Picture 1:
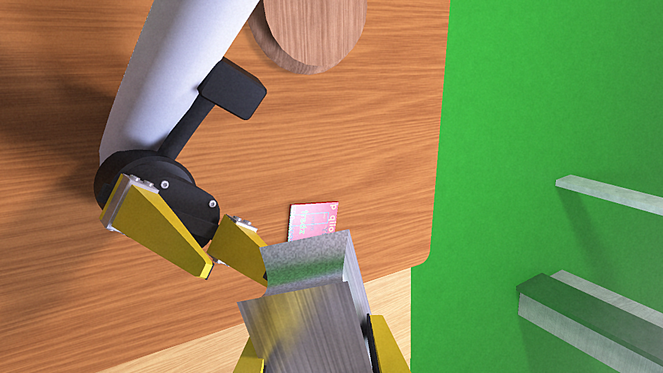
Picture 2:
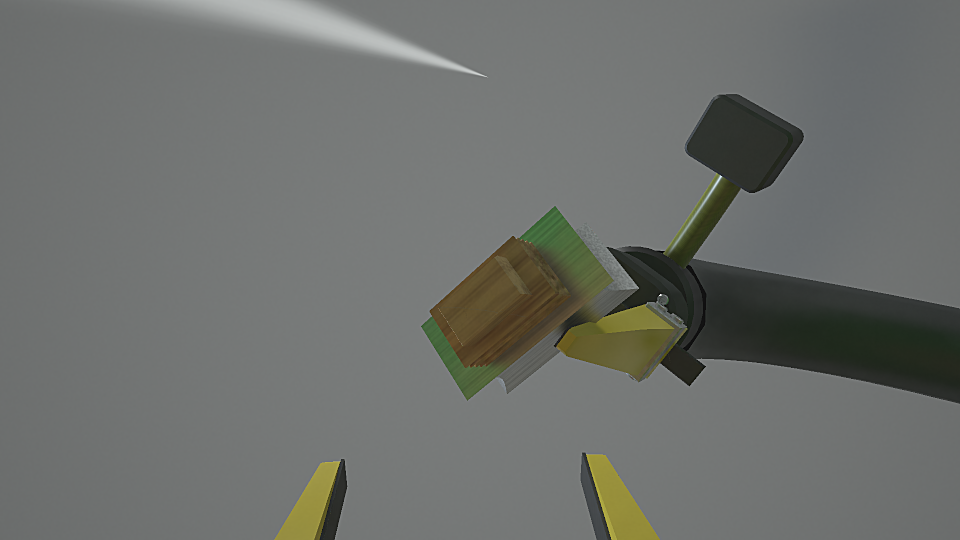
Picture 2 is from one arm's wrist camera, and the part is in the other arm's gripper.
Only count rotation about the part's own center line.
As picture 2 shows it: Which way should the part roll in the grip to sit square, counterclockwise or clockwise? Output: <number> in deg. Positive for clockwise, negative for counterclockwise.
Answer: -14

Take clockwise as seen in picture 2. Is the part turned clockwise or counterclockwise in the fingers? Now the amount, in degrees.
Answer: 14 degrees clockwise
